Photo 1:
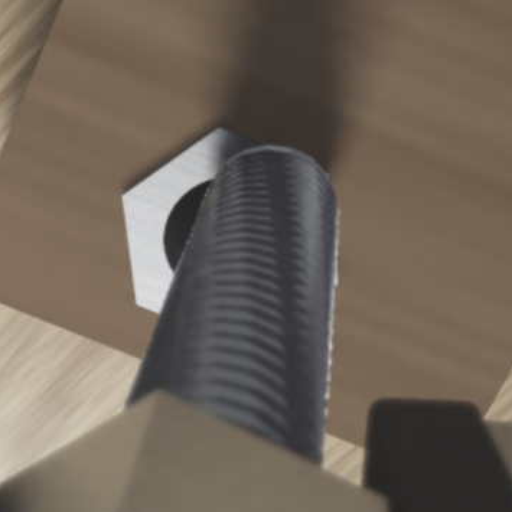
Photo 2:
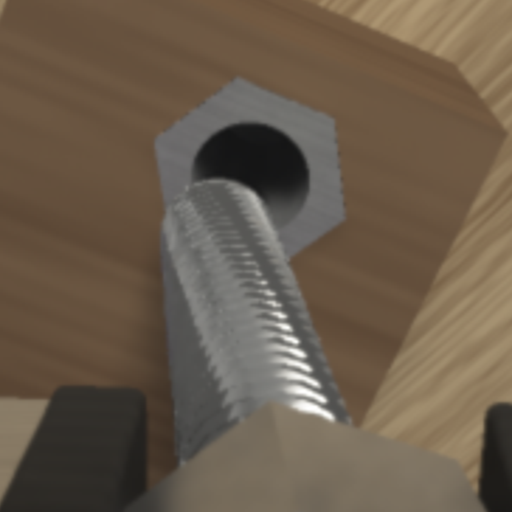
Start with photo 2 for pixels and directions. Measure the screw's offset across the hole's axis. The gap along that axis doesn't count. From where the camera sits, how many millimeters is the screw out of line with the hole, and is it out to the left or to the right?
3.1 mm, to the left
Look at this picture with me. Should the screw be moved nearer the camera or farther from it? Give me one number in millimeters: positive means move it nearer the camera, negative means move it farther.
+7.0 mm
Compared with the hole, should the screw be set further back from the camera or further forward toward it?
Further forward
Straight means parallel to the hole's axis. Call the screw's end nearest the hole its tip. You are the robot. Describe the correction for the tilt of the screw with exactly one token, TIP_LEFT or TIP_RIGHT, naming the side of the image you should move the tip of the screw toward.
TIP_RIGHT
